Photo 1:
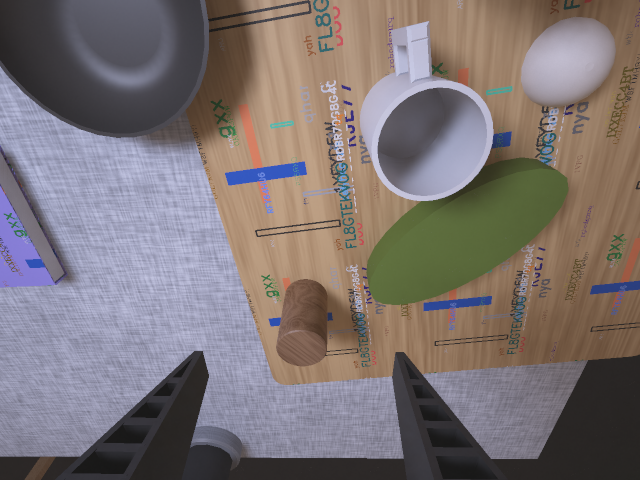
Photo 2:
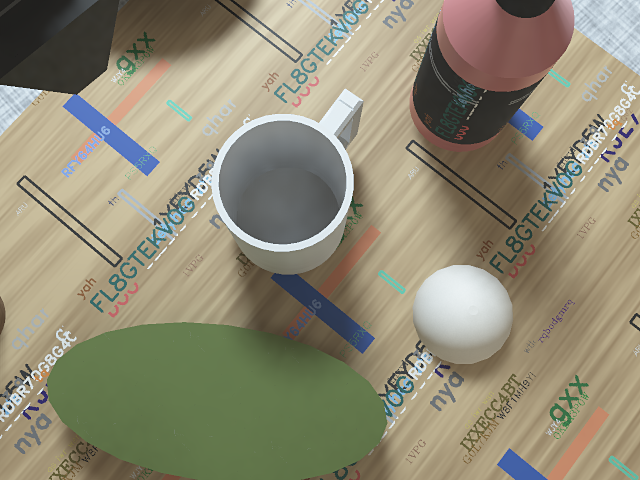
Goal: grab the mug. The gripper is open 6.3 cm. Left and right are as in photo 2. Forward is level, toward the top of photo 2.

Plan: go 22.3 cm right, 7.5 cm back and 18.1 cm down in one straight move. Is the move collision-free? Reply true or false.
true
